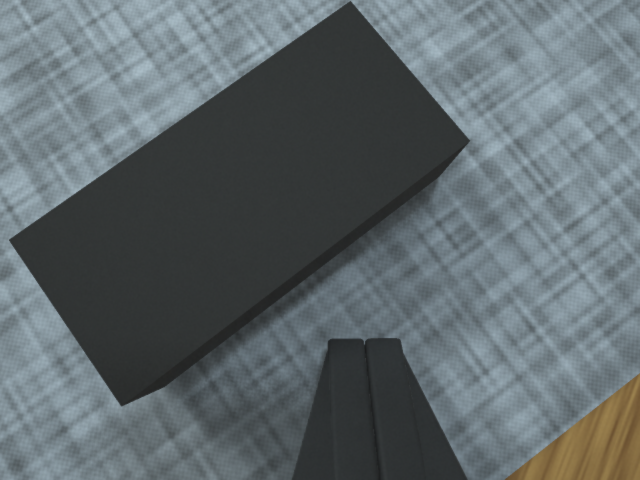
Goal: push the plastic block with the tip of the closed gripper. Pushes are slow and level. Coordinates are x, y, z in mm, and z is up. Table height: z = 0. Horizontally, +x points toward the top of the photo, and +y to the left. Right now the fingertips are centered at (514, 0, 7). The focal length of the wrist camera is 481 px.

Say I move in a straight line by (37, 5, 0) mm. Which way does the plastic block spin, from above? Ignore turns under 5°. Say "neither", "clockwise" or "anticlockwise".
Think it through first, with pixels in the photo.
The push goes from (363, 350) to (340, 183).
In the photo, it goes mostly up.
The center of mass is at (252, 204). Projected to the push's height, it's at (255, 209).
The push's line passes right of the center of mass.
Pushing up, right of the center of mass, turns it counterclockwise.
Answer: anticlockwise
